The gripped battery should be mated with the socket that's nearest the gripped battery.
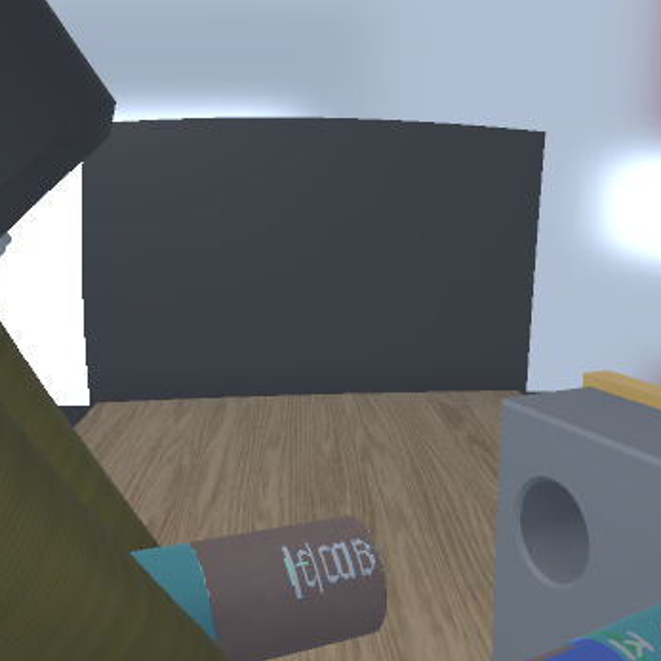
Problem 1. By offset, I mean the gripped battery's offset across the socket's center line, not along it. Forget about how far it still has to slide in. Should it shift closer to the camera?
No

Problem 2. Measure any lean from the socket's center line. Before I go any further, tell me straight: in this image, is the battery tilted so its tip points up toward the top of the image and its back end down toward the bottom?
No

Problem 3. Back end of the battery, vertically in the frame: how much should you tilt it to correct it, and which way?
2°, down

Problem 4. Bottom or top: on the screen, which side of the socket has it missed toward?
top
